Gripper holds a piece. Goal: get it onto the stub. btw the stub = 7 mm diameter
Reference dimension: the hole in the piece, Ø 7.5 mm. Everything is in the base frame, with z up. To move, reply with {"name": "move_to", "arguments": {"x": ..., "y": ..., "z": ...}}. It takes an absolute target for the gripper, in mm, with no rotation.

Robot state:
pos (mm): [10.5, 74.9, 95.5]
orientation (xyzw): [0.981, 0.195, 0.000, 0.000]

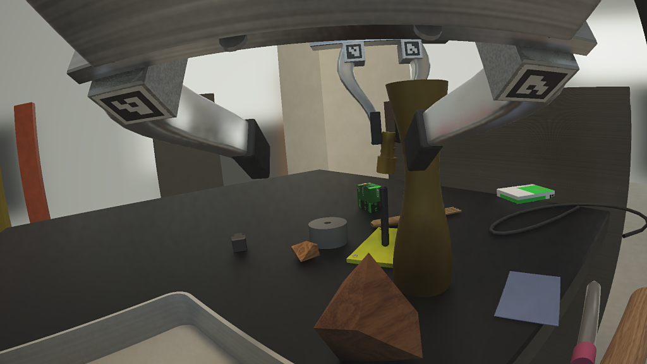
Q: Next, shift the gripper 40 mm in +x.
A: {"name": "move_to", "arguments": {"x": 50.5, "y": 74.9, "z": 95.5}}
